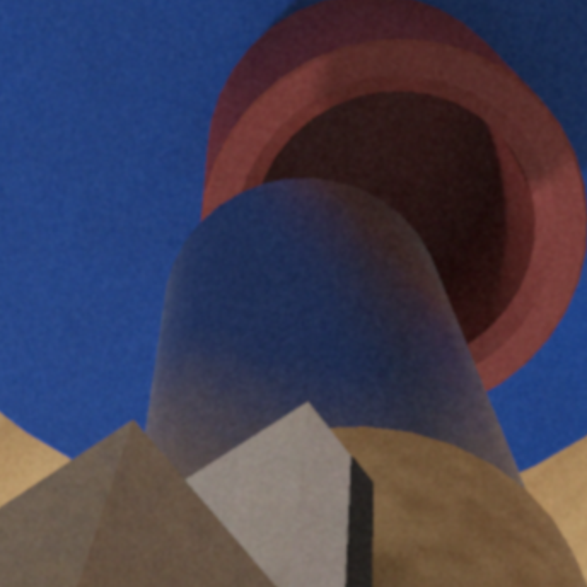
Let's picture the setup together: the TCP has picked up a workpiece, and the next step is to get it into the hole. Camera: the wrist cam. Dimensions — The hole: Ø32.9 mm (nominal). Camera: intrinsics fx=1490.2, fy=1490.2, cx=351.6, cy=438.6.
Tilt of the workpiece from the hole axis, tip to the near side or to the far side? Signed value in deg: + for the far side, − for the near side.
0
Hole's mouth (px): (396, 239)
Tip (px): (303, 315)
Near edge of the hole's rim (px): (365, 98)
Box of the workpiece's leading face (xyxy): [164, 178, 441, 442]
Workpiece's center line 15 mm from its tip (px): (310, 367)
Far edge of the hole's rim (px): (424, 369)
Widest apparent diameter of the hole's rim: 288 px
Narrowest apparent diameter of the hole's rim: 275 px
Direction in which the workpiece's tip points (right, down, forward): [-0.07, -0.40, 0.91]
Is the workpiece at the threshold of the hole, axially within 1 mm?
No
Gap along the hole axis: 21.7 mm
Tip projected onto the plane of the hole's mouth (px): (296, 254)
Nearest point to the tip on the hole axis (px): (417, 298)
